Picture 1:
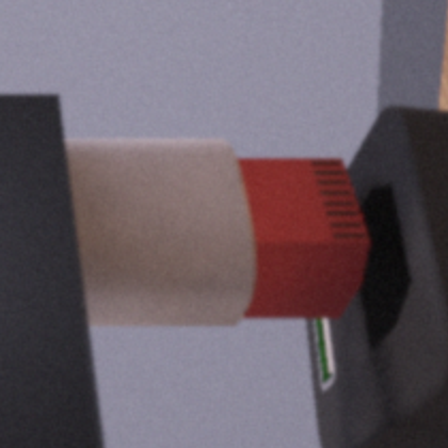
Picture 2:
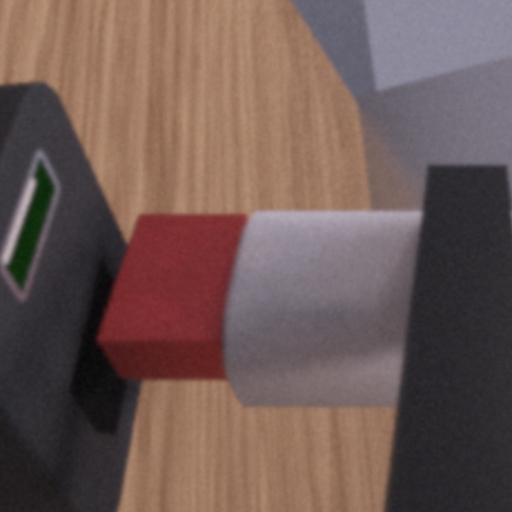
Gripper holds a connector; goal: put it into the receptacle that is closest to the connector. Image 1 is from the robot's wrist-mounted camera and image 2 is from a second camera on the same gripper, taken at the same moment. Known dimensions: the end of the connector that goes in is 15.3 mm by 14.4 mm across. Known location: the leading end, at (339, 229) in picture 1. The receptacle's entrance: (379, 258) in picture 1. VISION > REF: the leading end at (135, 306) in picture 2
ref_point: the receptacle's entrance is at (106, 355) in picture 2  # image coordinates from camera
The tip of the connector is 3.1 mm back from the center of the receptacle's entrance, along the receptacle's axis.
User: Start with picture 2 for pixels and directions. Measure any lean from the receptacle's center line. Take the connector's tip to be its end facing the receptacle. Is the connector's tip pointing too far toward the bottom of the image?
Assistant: No
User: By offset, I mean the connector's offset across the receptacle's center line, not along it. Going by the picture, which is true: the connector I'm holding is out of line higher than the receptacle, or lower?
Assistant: higher
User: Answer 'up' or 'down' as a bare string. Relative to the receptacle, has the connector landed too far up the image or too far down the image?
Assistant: up
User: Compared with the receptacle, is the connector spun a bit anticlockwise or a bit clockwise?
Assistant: anticlockwise
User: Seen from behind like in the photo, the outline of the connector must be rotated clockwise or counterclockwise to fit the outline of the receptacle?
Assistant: clockwise
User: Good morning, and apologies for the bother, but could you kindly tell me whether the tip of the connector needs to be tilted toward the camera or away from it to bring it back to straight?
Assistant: Toward
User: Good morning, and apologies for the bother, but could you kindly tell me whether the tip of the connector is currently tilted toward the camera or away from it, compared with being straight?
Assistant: Away
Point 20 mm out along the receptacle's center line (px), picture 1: (200, 238)
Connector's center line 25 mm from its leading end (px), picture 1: (130, 229)
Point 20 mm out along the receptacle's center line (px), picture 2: (286, 334)
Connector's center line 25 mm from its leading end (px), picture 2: (354, 306)
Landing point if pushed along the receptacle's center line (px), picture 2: (107, 309)
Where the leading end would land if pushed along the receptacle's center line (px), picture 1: (366, 232)
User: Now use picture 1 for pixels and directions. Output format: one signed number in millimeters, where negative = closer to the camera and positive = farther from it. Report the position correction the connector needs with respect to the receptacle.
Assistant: -4.2
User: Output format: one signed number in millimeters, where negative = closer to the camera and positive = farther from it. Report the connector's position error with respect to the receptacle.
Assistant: 4.2
